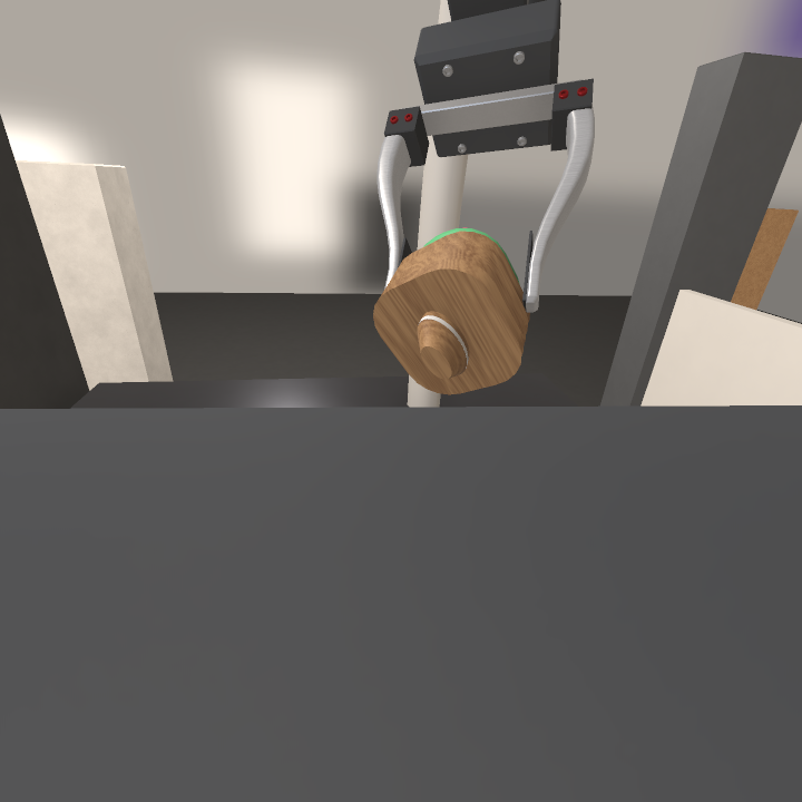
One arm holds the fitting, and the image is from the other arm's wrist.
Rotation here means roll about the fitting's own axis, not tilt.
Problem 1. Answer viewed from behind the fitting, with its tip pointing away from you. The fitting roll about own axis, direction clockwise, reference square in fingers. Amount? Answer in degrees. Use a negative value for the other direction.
24

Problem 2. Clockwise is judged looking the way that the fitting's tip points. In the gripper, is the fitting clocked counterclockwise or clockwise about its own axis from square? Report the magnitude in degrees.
clockwise, 24 degrees

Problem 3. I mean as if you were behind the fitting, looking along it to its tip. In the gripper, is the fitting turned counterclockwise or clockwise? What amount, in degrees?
clockwise, 24 degrees
